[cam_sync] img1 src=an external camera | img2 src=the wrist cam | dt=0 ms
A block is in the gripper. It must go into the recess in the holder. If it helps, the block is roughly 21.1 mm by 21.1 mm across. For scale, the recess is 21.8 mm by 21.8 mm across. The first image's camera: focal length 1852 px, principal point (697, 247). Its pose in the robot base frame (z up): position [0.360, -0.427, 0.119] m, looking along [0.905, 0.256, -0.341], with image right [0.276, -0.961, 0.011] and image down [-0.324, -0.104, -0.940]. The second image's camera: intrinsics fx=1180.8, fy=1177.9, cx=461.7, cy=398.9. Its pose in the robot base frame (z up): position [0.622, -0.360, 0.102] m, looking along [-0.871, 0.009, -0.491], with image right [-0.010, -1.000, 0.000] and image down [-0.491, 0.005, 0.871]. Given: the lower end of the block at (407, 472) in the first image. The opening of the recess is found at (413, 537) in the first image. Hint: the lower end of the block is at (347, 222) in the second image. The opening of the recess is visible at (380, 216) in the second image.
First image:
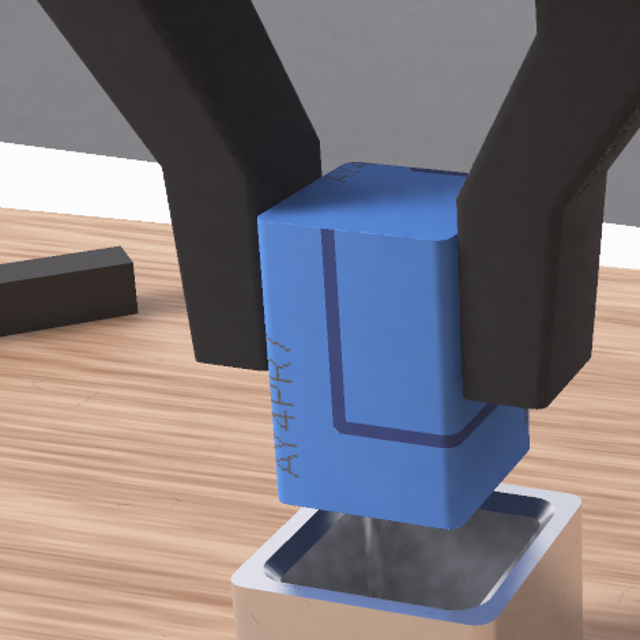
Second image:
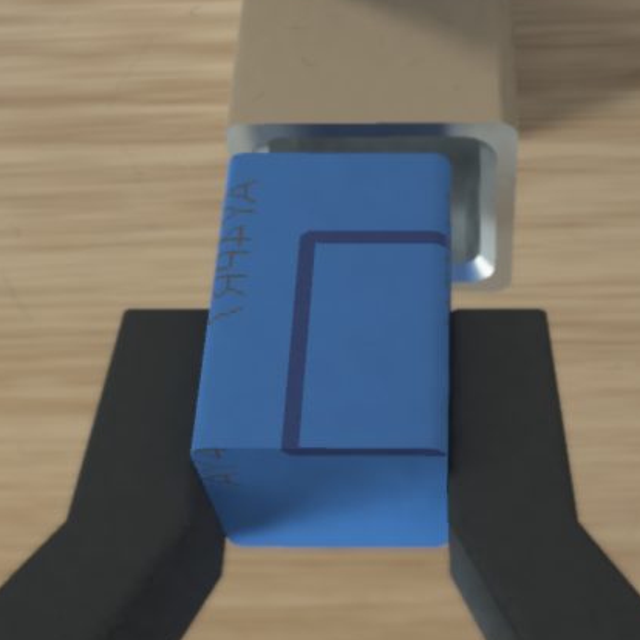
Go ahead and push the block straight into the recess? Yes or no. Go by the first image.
No. Move the block 5.8 mm to the near side. Then slide it straight in.
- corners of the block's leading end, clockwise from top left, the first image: (272, 502), (362, 421), (534, 445), (458, 531)
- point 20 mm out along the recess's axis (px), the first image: (405, 365)
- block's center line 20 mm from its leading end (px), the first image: (399, 301)
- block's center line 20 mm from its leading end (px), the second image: (336, 391)
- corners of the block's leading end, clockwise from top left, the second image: (226, 152), (450, 153), (451, 282), (259, 281)
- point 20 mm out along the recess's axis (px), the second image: (373, 375)
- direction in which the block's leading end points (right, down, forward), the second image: [0.00, -0.87, 0.49]
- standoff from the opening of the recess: 4.8 mm
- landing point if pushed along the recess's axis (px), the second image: (349, 185)
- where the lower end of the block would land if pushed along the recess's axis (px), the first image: (409, 512)

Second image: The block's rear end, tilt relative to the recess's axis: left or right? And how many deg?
0.2 degrees left

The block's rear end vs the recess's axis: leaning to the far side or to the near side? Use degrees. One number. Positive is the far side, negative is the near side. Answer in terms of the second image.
-0.1

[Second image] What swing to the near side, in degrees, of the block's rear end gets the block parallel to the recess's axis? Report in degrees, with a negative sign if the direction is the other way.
-0.1
